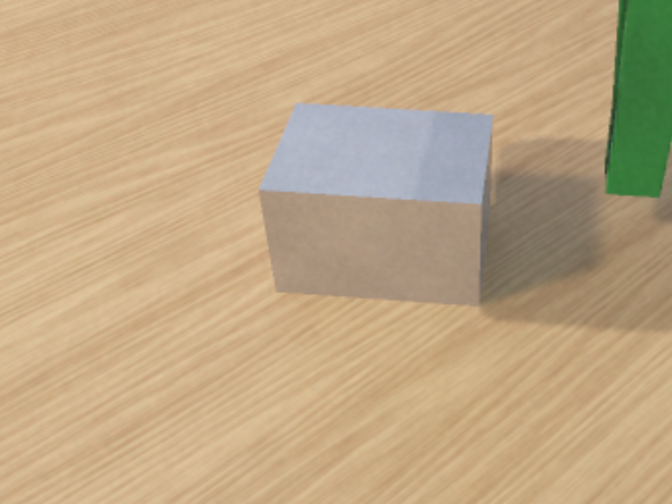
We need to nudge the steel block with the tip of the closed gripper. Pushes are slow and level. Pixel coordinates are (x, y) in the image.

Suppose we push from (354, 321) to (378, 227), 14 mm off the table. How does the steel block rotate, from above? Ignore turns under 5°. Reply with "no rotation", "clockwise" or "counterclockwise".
no rotation
